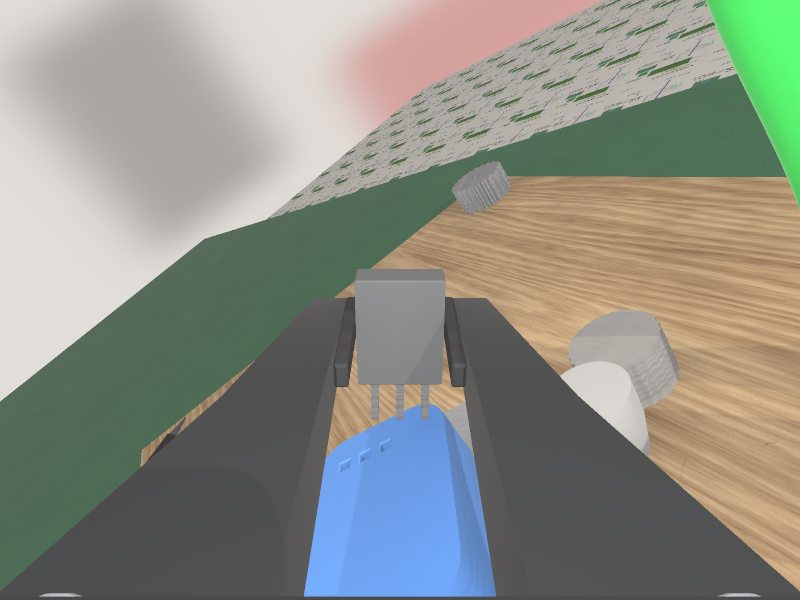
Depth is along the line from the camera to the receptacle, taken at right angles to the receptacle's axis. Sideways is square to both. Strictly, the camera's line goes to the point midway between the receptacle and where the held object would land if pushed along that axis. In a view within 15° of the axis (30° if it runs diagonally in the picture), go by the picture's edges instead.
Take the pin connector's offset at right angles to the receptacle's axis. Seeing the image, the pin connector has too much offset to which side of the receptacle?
The right
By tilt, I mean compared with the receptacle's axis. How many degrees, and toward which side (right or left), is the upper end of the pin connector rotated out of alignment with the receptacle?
29° to the right
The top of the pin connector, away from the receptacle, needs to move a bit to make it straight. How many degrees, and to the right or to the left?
29° to the left
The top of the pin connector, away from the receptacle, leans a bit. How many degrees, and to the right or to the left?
29° to the right
